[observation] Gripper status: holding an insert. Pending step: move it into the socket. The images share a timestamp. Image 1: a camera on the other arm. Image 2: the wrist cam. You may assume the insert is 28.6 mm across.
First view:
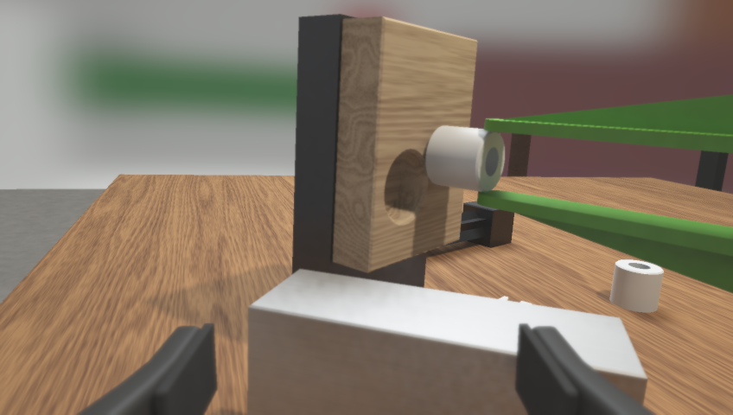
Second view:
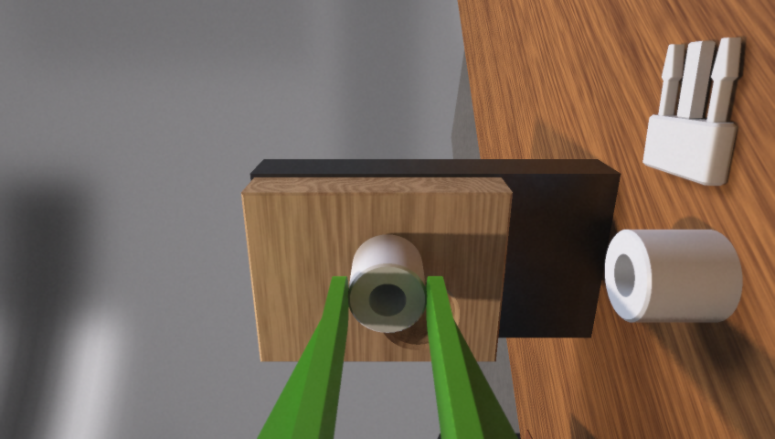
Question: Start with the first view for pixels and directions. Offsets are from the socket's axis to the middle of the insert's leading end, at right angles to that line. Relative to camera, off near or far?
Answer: Far
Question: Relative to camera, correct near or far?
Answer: Near
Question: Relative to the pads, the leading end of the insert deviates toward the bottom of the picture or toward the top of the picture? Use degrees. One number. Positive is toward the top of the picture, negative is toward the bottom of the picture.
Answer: 0
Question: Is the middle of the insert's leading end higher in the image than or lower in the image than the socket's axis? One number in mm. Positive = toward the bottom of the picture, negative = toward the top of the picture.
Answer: -17
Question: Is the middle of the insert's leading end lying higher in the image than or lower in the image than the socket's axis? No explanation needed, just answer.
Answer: higher
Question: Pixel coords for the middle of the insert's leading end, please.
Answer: (441, 155)
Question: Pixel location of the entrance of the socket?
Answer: (407, 187)
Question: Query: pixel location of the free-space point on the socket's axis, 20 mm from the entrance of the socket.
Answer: (445, 194)
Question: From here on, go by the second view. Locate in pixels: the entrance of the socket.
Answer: (419, 316)
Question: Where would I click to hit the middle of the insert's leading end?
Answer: (387, 266)
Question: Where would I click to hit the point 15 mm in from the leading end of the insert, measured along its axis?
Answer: (387, 284)
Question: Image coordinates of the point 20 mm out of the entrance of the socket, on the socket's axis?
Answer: (422, 344)
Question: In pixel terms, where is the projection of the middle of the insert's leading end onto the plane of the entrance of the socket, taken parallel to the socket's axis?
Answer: (387, 264)
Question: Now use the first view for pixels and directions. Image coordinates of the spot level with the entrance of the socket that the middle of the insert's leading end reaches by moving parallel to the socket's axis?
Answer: (438, 154)
